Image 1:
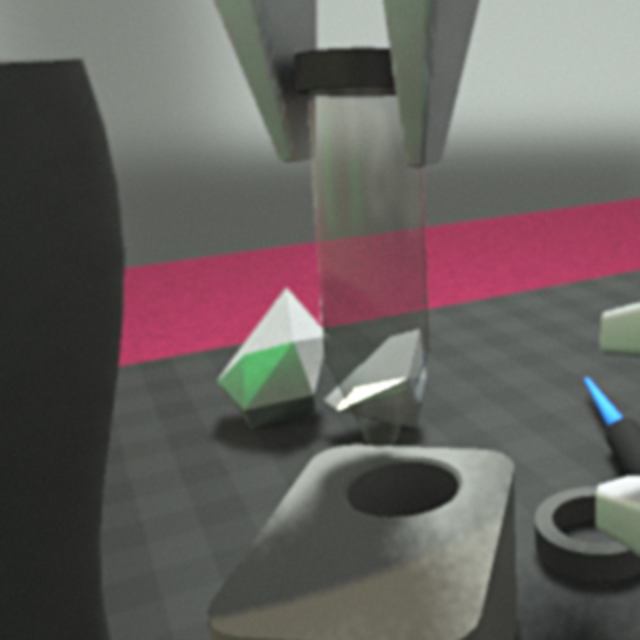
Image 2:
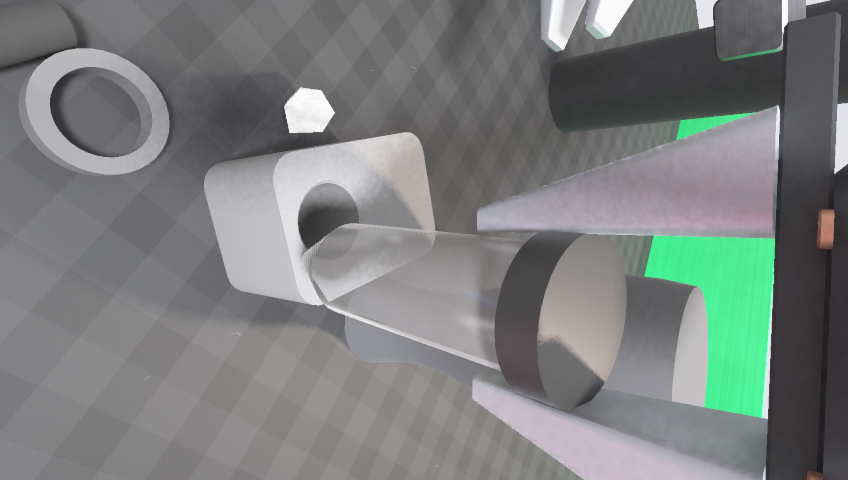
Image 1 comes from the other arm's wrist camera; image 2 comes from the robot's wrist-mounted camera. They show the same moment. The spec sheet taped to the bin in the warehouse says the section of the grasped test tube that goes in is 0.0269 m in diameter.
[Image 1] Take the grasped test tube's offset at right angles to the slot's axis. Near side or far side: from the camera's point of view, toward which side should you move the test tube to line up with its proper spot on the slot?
Near side

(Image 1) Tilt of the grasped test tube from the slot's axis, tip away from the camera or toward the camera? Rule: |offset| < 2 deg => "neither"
Toward

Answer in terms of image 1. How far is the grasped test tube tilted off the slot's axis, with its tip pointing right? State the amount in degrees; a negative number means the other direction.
-1
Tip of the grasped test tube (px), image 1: x=381, y=443
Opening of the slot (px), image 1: x=403, y=485
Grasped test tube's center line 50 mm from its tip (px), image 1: x=372, y=253
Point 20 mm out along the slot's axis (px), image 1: x=398, y=410
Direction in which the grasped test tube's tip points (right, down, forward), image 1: [0.02, 0.98, 0.17]
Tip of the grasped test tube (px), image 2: x=311, y=259
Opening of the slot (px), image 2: x=332, y=221
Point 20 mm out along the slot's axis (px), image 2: x=371, y=222
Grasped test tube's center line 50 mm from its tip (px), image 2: x=411, y=281
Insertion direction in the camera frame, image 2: [-0.77, -0.03, 0.63]
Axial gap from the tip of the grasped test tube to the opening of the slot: 3.5 mm
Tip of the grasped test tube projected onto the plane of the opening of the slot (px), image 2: x=304, y=258
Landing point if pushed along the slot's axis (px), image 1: x=382, y=455
